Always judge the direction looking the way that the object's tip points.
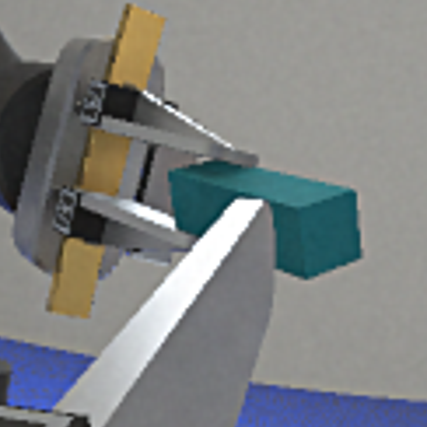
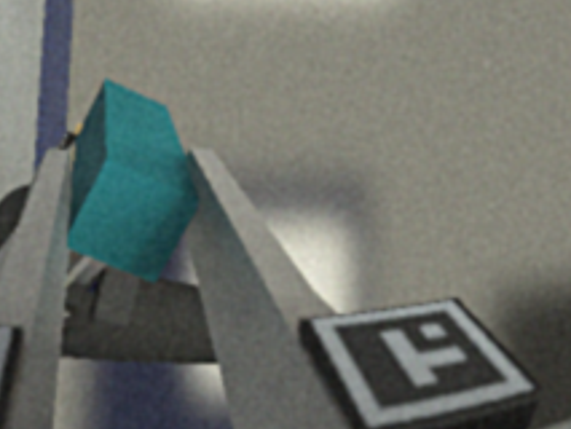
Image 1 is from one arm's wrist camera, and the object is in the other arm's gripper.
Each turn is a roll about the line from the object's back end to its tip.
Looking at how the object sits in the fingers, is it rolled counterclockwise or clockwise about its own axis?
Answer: Clockwise
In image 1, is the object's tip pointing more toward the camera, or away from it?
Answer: Toward
